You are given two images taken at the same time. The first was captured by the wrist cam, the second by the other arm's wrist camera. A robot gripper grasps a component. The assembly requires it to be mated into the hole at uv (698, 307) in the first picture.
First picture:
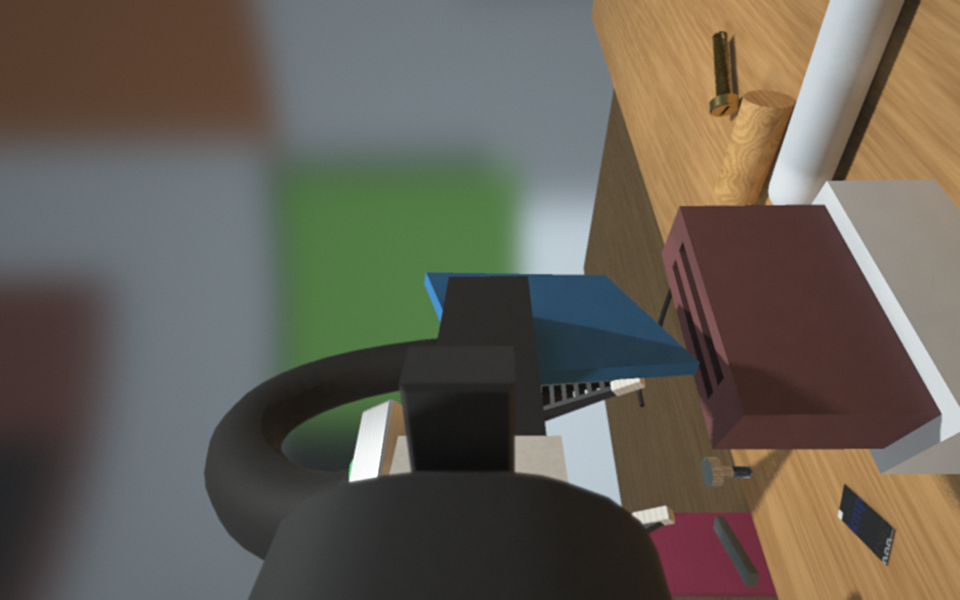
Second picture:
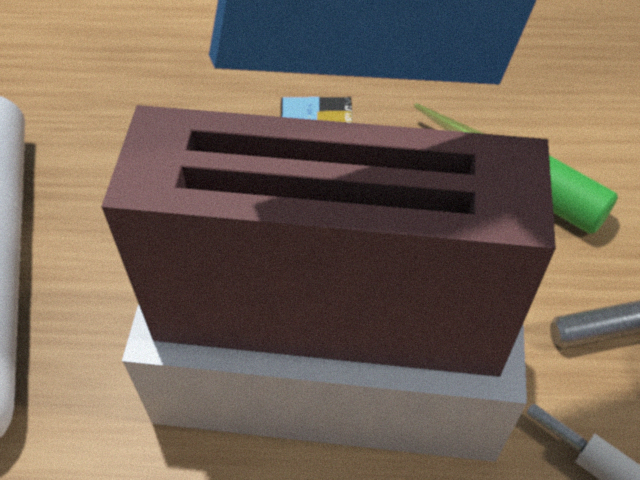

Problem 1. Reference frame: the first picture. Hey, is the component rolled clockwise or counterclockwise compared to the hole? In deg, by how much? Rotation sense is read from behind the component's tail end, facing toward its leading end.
24° counterclockwise

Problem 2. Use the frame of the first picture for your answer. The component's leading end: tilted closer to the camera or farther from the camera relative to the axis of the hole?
farther

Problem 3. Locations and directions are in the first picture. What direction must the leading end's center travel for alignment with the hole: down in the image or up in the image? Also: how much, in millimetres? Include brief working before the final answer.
Leading end at (644, 318), hole at (698, 307)
Gap along the axis ≈ 20.5 mm
Pushed straight in, it lands at (704, 317)
Its miss has a component of 10.5 px down in the image
Scale that way ≈ 2.87 px/mm
Offset = 10.5 / 2.87 = 3.7 mm
Answer: 3.7 mm up

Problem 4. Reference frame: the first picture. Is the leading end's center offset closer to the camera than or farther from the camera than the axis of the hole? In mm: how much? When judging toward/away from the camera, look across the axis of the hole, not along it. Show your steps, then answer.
The first picture: leading end at (644, 318), hole at (698, 307)
The second picture: leading end at (364, 71), hole at (329, 151)
Let g be the gap along the axis, d the offset away from the first picture's camera, and s the offset downward in the first picture
s ≈ 3.7 mm
In the first picture it looks 17.2 mm out along the axis: 0.93 g + 0.36 d = 17.2
In the second picture it looks 14.7 mm out along the axis: 0.66 g - 0.57 d - 0.49 s = 14.7
Solving: g = 20.5 mm, d = -5.2 mm
Answer: 5.2 mm closer

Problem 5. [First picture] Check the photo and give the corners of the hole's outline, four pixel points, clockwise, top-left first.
(682, 241), (723, 377), (717, 385), (678, 251)

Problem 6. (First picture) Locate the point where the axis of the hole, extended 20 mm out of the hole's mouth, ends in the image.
(641, 307)

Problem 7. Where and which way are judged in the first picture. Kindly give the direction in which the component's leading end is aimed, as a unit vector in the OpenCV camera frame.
[0.94, -0.01, 0.34]

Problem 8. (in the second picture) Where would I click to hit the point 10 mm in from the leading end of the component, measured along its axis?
(379, 21)

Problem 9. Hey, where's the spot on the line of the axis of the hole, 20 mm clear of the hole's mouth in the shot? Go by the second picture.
(330, 78)

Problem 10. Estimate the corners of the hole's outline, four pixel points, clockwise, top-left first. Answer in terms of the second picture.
(191, 130), (474, 153), (474, 174), (186, 149)

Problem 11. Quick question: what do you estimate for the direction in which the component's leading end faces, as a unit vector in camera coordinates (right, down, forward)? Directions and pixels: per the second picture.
[-0.24, 0.75, 0.62]

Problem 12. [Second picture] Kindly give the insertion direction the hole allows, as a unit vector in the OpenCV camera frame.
[0.00, 0.57, 0.82]

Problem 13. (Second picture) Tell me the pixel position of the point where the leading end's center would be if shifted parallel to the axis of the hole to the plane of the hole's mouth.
(359, 146)

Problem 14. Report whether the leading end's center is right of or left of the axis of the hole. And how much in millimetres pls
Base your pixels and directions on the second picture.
6.1 mm right

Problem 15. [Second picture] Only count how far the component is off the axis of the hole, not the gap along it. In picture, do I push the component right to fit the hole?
No

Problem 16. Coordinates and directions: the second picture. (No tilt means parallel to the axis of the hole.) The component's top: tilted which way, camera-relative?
Away from the camera.

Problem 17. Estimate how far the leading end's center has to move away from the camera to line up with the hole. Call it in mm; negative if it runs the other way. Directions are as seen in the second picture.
-1.6

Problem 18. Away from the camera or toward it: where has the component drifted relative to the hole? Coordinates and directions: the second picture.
Away from it
